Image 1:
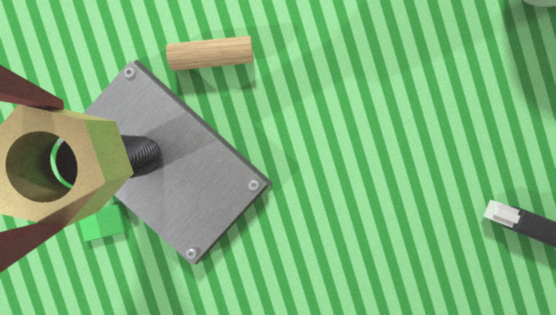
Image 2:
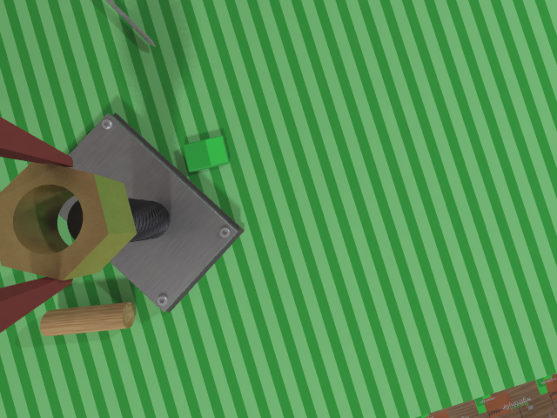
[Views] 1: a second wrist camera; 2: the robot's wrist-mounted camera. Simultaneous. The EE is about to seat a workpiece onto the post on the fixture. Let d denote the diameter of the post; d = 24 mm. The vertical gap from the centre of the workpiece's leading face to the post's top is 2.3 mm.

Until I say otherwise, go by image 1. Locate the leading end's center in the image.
[80, 160]
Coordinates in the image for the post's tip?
[81, 160]
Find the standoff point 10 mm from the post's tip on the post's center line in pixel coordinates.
[64, 162]
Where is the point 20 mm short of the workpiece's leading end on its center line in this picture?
[42, 167]
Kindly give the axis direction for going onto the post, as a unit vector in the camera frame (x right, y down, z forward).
[0.00, -0.03, 1.00]
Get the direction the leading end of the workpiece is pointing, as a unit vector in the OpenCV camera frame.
[0.00, -0.08, 1.00]
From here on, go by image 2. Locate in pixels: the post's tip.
[92, 221]
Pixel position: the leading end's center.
[86, 221]
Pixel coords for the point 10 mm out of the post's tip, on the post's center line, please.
[76, 221]
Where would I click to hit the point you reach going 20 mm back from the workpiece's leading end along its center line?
[48, 219]
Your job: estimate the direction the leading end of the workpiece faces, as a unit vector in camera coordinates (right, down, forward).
[0.00, 0.08, 1.00]
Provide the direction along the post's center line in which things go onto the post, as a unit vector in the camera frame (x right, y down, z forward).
[0.00, 0.03, 1.00]
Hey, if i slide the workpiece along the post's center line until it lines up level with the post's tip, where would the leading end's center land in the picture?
[90, 221]
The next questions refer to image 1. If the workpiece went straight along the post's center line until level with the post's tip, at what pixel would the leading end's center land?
[84, 160]
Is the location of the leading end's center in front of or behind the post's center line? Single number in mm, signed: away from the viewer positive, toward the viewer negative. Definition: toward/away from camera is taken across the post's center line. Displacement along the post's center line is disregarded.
-1.1
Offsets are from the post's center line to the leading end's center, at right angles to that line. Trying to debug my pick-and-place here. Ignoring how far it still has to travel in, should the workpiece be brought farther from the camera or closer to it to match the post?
Farther
